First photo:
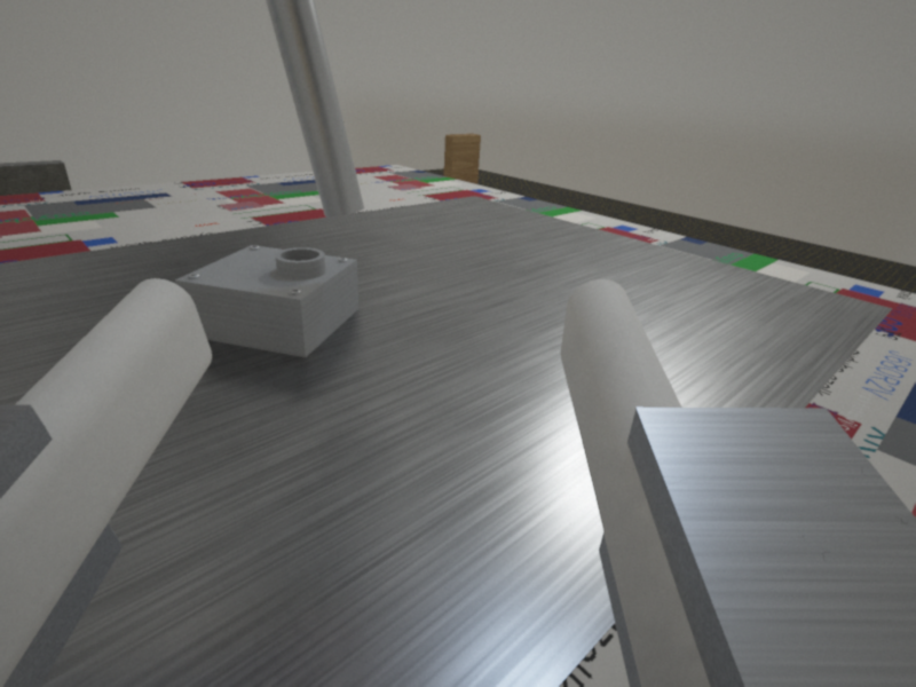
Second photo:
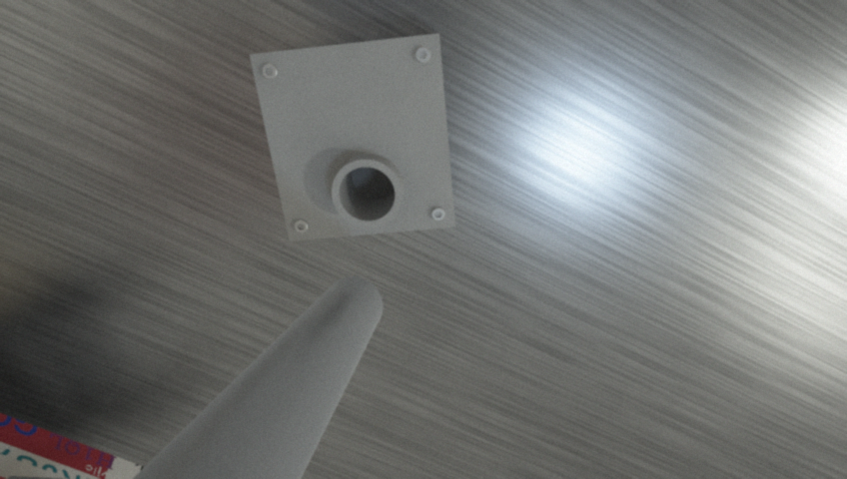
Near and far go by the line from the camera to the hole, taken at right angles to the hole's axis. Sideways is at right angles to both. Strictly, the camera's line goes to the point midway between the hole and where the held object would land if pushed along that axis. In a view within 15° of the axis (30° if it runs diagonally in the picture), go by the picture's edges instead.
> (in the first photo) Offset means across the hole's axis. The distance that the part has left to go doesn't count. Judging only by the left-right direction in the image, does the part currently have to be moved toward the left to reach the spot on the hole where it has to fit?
Yes
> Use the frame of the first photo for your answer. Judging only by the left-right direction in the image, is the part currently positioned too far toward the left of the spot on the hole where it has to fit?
No
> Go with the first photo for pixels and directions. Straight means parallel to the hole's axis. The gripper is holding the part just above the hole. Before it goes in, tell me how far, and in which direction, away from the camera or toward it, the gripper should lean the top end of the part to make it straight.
5.2 degrees, toward the camera
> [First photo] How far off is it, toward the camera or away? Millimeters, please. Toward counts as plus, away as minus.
+16.6 mm
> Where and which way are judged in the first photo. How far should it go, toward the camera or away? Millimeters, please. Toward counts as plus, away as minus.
-16.6 mm
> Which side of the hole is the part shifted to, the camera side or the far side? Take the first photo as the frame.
The camera side, 16.6 mm.
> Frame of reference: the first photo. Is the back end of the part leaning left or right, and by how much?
Left, 11.8°
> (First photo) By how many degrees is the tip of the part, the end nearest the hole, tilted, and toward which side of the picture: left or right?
11.8° to the right
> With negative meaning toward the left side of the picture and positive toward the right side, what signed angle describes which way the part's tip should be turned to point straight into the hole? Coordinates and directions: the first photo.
-11.8°
